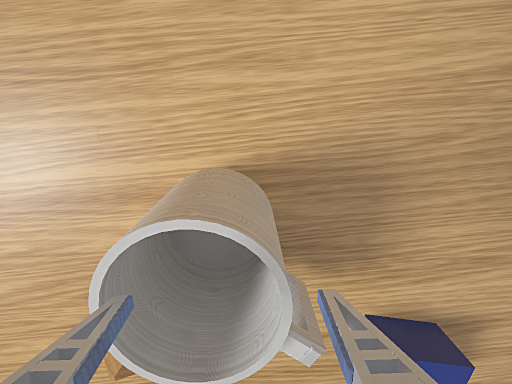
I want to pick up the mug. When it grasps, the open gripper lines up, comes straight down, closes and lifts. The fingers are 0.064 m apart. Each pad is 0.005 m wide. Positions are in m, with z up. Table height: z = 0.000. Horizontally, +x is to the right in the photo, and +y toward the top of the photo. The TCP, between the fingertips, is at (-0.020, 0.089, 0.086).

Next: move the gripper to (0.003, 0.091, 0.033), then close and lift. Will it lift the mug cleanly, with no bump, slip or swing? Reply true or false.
true
